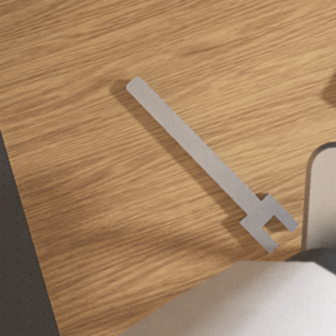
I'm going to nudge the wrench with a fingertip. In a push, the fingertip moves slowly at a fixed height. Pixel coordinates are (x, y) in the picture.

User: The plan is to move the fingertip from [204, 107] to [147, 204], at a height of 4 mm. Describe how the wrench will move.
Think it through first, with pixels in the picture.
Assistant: In the picture, it goes mostly down.
The center of mass is at [214, 165].
The push's line passes left of the center of mass.
Pushing down, left of the center of mass, turns it counterclockwise.
Answer: It slides, and turns counterclockwise by about 50° (seen from above).
